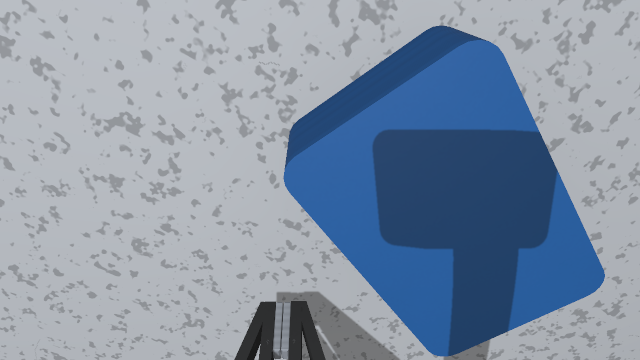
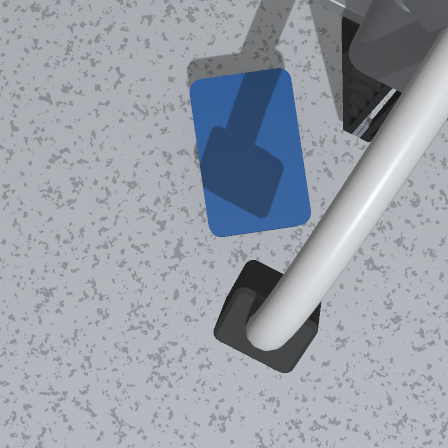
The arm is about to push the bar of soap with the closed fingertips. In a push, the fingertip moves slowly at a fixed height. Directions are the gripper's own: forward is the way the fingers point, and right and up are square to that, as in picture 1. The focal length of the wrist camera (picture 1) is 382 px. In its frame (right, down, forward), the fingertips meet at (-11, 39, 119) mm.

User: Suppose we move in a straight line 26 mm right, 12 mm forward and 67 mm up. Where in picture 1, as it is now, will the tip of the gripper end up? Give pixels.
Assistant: (381, 85)

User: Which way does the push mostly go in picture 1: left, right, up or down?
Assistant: up

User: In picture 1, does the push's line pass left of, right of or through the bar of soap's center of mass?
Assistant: Left of it

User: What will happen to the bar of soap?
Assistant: It slides, and turns clockwise by about 40° (seen from above).
